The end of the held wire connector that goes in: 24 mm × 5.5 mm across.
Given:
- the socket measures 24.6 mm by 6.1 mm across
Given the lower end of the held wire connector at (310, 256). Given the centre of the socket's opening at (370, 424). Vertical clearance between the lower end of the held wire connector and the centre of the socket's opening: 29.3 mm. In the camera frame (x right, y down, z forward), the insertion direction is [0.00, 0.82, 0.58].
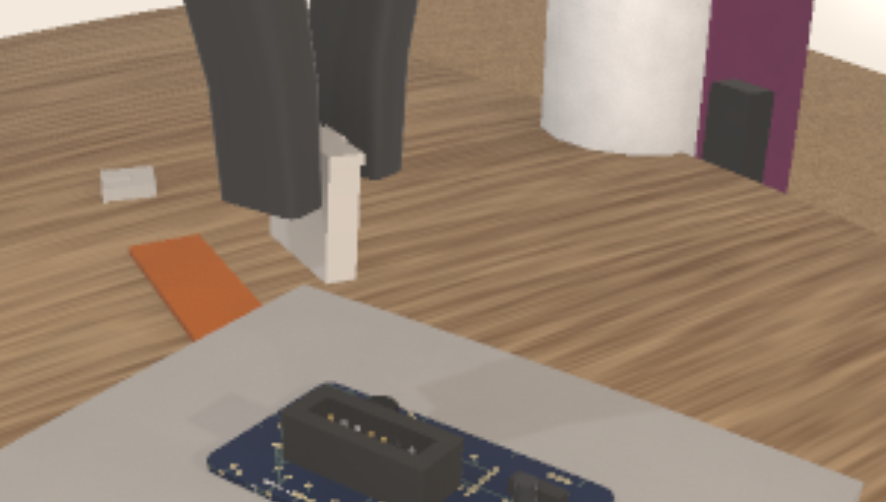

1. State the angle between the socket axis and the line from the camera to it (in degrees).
59

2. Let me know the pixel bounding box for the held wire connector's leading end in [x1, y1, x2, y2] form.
[269, 230, 355, 285]

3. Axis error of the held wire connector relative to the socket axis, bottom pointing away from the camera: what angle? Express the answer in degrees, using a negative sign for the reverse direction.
-1

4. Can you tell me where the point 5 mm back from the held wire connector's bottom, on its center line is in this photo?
(311, 229)

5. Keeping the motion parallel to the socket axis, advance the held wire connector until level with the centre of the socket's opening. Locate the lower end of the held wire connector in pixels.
(313, 403)

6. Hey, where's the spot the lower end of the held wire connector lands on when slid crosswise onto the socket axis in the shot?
(372, 274)

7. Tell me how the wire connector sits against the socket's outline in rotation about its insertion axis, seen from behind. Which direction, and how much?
Clockwise, 27 degrees

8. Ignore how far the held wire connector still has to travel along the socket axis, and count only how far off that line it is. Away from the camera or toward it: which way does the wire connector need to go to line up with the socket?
toward

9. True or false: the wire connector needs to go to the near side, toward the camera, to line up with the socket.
True

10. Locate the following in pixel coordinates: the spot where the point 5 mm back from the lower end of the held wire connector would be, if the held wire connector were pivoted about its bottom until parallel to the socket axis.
(310, 229)

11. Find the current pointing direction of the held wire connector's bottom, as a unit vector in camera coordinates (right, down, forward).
[-0.03, 0.82, 0.57]

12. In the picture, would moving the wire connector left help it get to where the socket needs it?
No

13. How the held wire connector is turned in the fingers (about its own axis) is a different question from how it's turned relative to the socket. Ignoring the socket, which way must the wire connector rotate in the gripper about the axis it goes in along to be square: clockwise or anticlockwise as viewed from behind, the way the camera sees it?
anticlockwise

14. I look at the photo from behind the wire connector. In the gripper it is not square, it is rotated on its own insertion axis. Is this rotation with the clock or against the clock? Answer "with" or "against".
with
